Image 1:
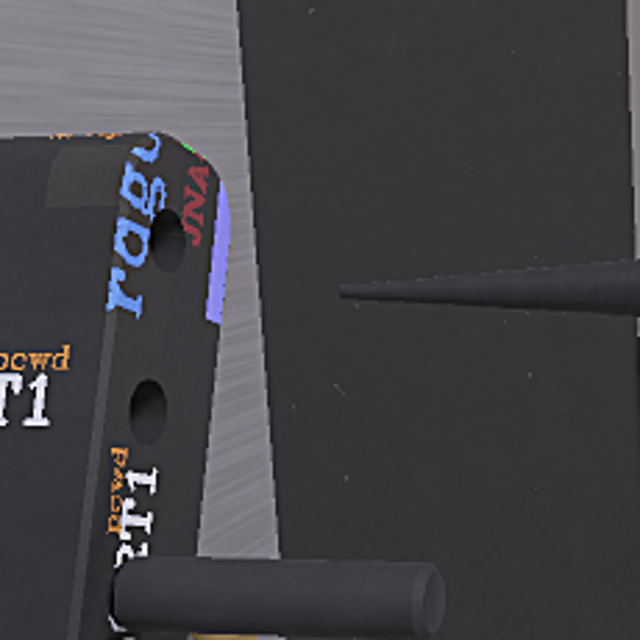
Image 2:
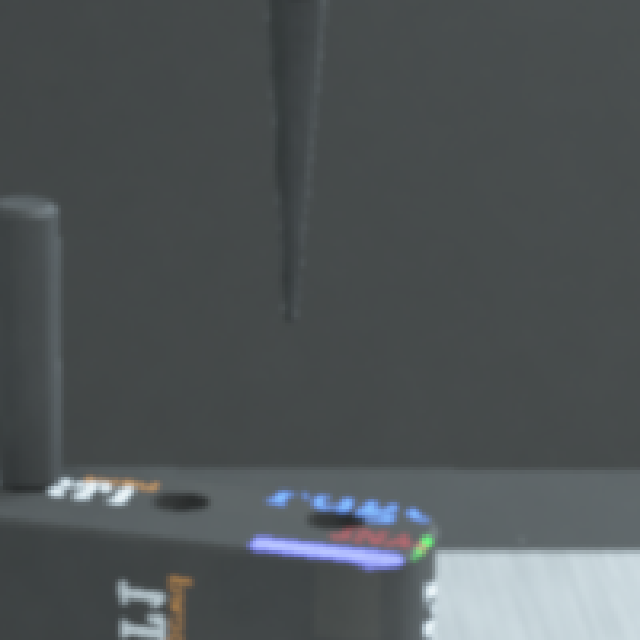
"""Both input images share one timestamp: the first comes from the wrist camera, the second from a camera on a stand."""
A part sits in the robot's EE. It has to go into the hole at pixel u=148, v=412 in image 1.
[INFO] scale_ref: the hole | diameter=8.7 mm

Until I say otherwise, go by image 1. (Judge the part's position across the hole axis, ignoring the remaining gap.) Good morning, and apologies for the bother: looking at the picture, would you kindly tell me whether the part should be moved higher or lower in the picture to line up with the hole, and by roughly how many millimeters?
Lower, by 15.2 mm

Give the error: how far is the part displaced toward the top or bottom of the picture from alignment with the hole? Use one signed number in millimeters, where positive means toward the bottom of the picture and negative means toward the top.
-15.2 mm

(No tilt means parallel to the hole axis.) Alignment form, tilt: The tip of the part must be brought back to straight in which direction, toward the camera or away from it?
The tip must be brought back 5° away from the camera.

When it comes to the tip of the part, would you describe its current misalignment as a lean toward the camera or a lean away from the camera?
Toward

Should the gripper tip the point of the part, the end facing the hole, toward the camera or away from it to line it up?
Away from it
